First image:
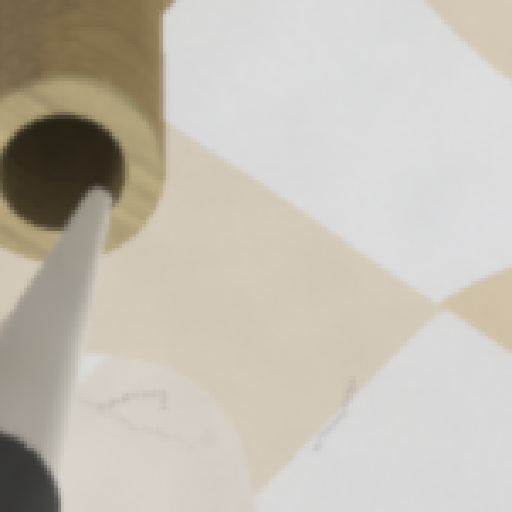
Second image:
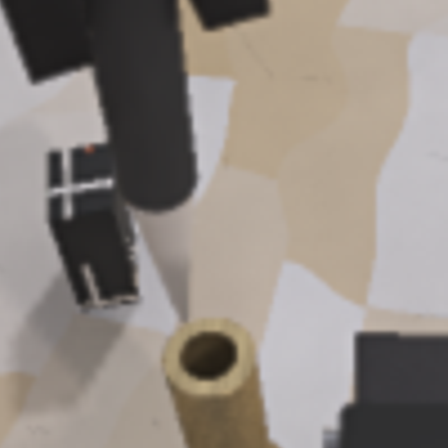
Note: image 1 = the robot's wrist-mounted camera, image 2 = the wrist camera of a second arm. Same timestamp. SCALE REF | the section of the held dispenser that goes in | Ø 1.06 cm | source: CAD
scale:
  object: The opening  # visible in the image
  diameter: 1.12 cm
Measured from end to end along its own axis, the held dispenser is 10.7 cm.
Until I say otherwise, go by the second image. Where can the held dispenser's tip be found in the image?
(183, 318)
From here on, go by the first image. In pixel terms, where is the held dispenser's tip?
(98, 200)
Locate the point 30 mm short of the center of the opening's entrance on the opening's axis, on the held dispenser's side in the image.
(54, 346)
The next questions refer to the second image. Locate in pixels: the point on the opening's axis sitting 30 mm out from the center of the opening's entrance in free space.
(187, 258)
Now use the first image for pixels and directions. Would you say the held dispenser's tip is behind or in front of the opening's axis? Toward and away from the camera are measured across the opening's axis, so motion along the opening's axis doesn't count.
in front
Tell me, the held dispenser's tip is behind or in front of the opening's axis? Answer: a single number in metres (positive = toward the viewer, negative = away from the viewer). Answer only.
0.0024
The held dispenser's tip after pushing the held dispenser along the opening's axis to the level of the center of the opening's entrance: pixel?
(99, 148)
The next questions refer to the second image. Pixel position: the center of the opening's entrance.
(208, 355)
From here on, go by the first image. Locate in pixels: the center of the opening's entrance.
(61, 173)
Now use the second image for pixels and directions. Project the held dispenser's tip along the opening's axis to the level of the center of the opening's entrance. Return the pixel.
(190, 347)
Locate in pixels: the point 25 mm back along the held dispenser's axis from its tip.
(171, 252)
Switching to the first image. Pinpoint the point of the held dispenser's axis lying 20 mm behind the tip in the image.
(53, 314)
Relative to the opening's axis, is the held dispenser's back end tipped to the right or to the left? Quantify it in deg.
left, 10 degrees
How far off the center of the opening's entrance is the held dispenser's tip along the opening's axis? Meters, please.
0.0098 m
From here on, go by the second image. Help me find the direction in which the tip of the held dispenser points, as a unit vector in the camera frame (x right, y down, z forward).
[-0.06, 0.31, 0.95]
